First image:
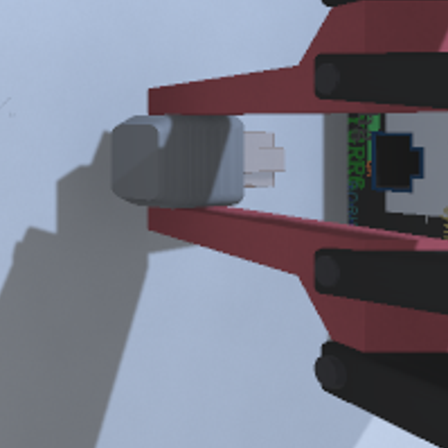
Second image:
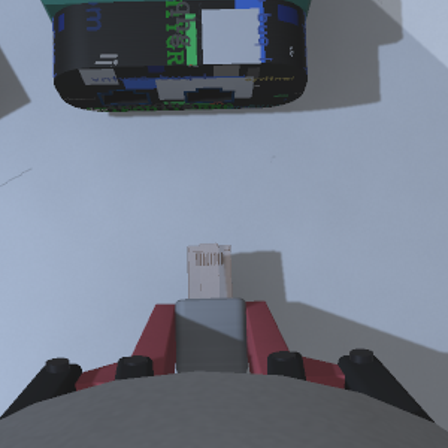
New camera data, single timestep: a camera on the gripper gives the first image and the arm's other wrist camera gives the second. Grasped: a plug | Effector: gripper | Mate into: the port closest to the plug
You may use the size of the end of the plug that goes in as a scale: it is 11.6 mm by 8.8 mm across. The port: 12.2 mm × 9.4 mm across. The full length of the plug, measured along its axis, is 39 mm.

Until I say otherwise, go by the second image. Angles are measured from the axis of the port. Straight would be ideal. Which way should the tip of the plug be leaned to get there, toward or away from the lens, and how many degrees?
Toward the lens, 6°

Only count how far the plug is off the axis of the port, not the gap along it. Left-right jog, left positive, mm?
-1.3 mm
